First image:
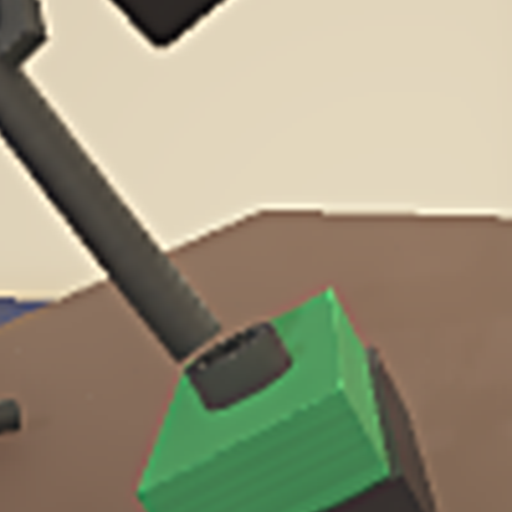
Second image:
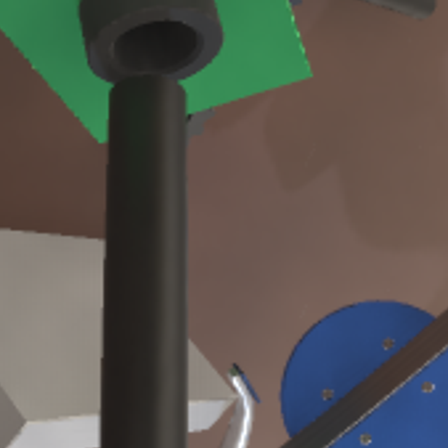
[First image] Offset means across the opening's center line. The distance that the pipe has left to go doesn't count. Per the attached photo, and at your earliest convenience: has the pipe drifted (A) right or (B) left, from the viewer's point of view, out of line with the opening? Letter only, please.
B

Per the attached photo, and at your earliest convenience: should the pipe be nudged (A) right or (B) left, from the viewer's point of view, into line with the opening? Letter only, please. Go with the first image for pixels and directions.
A

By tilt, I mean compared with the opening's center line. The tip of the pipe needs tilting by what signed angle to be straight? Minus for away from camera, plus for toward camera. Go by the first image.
-5°

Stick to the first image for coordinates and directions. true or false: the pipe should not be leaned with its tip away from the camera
false

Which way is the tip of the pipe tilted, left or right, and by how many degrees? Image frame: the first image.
Right, 9 degrees

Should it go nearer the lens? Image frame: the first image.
No

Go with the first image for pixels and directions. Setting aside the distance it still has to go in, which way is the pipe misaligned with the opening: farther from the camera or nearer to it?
Nearer

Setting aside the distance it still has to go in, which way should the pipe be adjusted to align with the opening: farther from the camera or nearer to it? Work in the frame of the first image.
Farther
